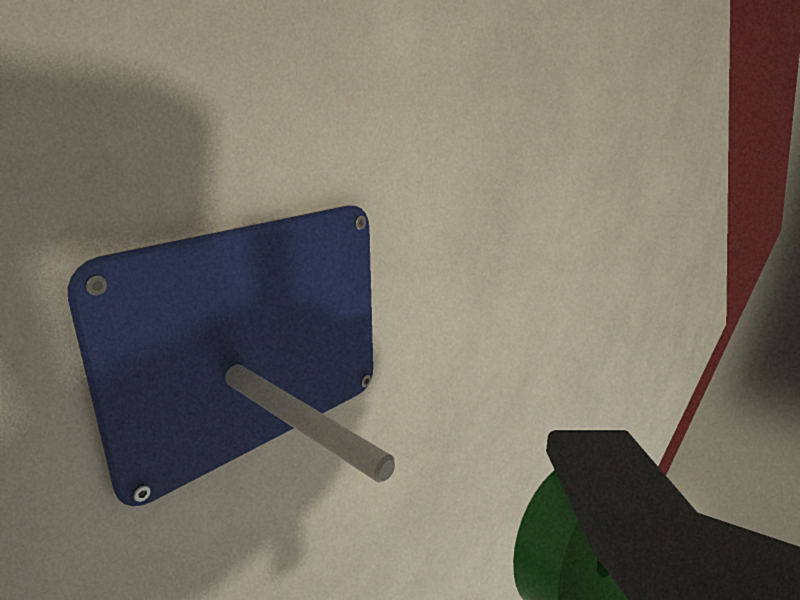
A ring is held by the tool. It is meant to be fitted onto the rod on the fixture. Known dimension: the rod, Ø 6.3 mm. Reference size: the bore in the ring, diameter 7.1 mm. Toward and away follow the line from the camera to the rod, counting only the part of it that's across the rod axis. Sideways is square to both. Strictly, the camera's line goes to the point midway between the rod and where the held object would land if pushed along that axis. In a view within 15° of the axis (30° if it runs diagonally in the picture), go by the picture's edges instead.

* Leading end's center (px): (562, 532)
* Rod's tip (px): (387, 470)
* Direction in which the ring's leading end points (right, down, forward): [-0.61, -0.12, 0.78]

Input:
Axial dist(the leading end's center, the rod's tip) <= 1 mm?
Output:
No
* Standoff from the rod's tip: 35 mm
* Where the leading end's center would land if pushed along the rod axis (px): (419, 450)
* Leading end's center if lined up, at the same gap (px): (533, 562)

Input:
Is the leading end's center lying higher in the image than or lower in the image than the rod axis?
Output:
Higher

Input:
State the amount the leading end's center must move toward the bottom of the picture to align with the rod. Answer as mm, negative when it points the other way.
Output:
7

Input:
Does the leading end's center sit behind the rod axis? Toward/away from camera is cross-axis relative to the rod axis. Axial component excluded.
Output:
Yes

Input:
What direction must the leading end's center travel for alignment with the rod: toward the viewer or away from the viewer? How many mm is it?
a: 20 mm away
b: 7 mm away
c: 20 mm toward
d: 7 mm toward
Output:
d

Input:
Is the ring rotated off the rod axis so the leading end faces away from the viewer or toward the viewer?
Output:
Away
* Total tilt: 12°
